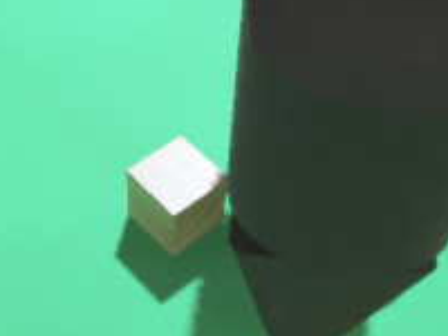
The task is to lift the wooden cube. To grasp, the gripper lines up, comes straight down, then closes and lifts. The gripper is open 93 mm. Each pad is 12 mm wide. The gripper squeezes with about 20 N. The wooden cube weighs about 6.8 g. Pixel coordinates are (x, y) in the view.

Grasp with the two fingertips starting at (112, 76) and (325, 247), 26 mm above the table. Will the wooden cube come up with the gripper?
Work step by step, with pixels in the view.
Way in: clear.
Between the pads: nothing. They close 4 mm short of it.
Answer: No.
